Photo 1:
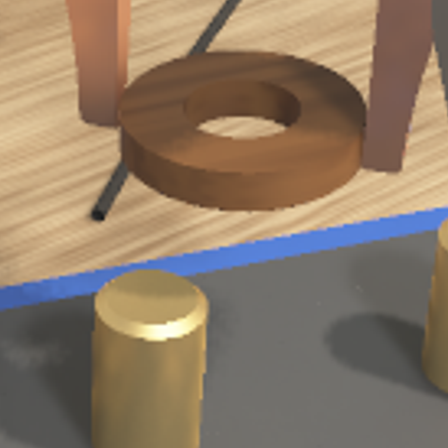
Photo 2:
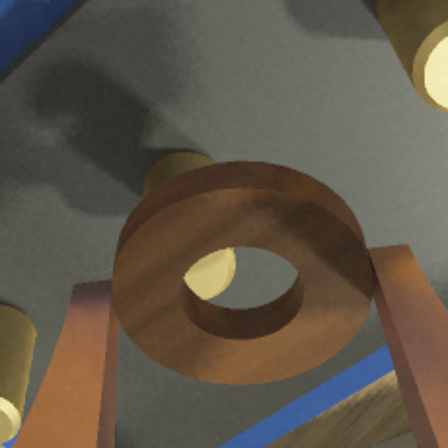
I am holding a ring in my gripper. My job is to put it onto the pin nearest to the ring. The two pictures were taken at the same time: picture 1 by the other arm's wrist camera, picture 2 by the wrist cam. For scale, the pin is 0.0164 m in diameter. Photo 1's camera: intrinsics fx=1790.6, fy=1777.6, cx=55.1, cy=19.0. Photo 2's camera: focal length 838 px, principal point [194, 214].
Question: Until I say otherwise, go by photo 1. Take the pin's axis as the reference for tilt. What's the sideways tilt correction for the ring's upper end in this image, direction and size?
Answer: Right, 2.8°
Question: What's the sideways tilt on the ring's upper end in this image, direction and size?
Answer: Left, 2.8°
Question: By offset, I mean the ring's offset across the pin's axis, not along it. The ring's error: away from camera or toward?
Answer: Away from the camera.
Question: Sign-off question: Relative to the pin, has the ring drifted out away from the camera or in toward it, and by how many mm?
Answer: Out away from the camera, 13.5 mm
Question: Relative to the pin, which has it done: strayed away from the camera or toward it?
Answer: away
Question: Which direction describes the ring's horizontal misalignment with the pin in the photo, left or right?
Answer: Right
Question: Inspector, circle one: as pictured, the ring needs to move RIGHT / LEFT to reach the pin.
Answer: Left
